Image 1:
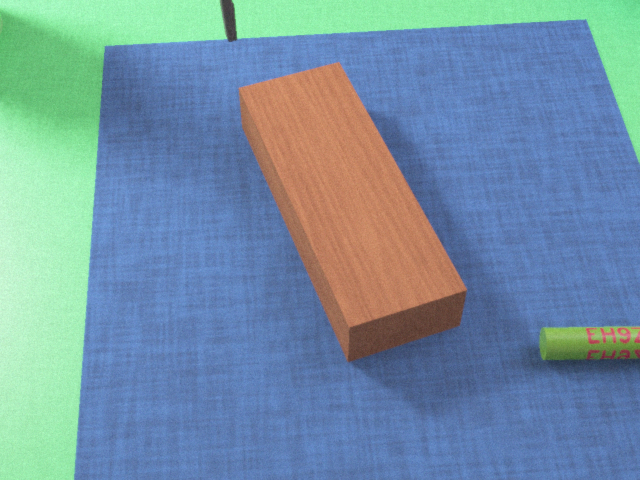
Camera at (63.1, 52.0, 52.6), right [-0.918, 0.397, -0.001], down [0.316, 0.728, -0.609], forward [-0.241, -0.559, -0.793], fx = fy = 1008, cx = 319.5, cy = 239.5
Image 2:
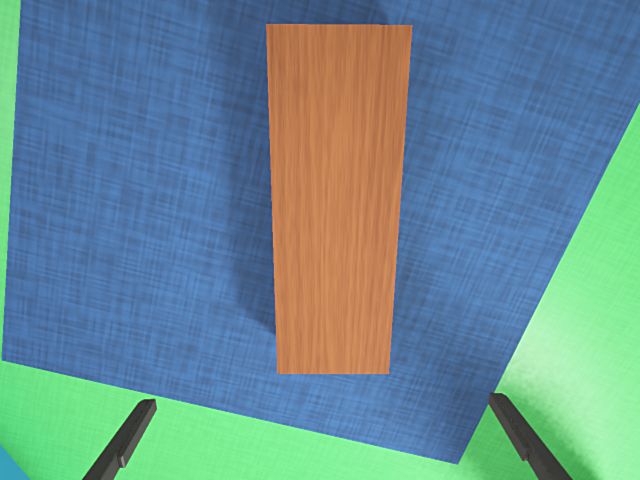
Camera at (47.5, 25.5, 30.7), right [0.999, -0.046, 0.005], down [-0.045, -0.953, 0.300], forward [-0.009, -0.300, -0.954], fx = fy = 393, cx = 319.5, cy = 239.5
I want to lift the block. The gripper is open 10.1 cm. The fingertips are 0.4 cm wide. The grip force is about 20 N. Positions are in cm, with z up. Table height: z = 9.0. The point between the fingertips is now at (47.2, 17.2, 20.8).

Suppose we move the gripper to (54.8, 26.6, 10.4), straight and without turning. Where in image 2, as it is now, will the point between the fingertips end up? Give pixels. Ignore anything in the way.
(468, 83)

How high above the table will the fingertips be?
1.4 cm

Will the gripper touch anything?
Yes.

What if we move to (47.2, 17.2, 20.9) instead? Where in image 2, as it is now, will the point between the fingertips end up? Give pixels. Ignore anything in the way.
(322, 403)

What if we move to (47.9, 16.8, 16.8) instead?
(337, 340)

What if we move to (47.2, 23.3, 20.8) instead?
(312, 204)

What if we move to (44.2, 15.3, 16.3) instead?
(253, 368)

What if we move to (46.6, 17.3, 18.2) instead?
(303, 352)

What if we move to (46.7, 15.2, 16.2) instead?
(309, 365)

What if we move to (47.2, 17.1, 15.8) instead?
(321, 321)

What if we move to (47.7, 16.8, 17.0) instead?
(332, 344)
